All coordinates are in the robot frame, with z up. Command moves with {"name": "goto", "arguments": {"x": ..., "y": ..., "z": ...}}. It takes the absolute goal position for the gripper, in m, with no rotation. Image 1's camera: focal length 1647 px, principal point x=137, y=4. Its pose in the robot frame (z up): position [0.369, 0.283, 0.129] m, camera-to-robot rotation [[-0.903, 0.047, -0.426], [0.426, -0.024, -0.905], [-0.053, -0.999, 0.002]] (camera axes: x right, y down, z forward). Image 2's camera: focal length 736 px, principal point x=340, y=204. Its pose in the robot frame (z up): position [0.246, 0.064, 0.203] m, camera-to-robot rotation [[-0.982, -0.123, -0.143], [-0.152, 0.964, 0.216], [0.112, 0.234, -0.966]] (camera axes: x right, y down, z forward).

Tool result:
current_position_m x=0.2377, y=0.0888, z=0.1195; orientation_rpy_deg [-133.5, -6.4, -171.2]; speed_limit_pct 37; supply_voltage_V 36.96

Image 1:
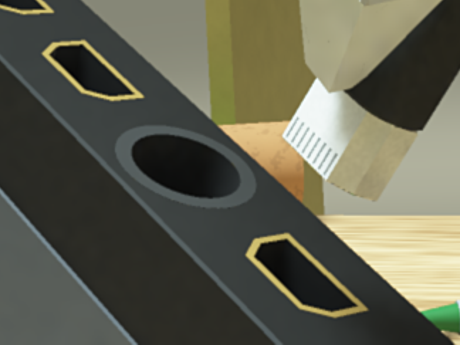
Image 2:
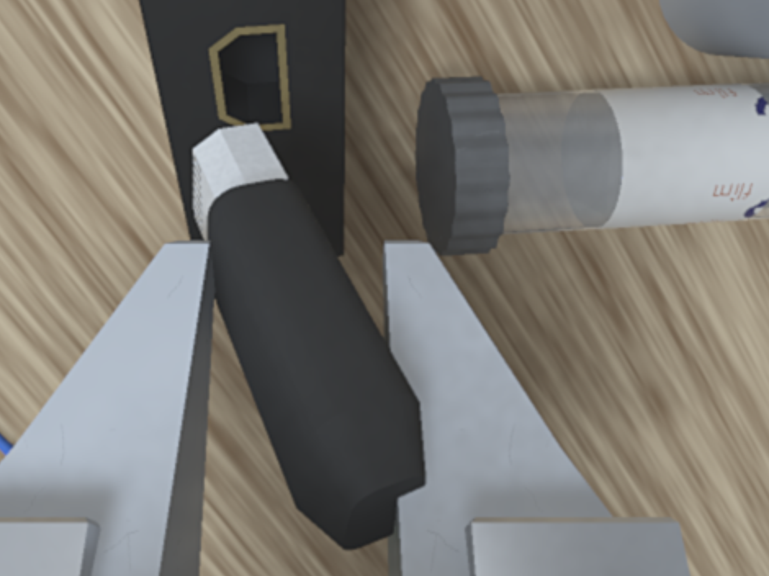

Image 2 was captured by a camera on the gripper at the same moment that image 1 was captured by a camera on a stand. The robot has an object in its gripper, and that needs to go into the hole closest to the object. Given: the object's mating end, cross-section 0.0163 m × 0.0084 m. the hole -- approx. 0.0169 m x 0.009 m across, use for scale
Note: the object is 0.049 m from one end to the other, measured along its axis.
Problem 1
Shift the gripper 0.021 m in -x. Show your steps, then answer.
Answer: Now at x=0.2377, y=0.0888, z=0.1195
Move by x=-0.0210, y=0.0000, z=0.0000
x: 0.2377 - 0.0210 = 0.2167
y: 0.0888 + 0.0000 = 0.0888
z: 0.1195 + 0.0000 = 0.1195
So: {"name": "goto", "arguments": {"x": 0.2167, "y": 0.0888, "z": 0.1195}}
